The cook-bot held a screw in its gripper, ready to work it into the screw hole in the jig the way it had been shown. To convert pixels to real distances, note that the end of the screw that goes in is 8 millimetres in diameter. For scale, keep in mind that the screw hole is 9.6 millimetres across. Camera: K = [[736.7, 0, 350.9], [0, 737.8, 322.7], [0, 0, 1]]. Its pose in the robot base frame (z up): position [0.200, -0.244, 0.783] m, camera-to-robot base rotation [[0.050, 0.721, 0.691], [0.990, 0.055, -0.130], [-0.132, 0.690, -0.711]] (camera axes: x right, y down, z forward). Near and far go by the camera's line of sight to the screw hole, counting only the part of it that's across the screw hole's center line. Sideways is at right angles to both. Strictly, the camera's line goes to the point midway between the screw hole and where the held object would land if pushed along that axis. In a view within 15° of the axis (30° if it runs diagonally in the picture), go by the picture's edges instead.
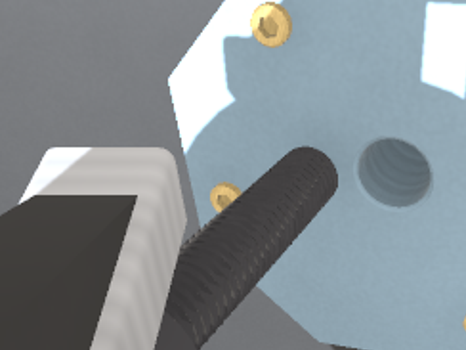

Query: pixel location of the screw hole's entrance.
(392, 176)
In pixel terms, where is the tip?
(309, 175)
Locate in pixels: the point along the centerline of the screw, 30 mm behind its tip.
(196, 289)
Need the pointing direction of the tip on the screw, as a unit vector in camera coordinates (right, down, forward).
[0.31, -0.52, 0.80]
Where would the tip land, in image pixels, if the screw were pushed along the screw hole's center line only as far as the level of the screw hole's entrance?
(317, 164)
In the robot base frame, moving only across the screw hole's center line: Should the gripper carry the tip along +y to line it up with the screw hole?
yes
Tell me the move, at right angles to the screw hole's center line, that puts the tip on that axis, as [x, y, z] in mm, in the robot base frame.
[0.2, 9.9, 1.8]
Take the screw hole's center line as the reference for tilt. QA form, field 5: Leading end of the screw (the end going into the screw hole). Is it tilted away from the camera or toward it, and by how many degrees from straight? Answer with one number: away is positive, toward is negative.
6°
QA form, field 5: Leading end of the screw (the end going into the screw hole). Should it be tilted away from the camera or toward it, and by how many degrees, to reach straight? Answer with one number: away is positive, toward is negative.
-6°
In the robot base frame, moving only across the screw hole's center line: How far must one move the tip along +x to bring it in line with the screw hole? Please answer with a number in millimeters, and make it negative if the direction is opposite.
0
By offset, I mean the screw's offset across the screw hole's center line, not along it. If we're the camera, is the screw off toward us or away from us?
away from us
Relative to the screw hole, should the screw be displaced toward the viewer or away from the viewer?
Toward the viewer
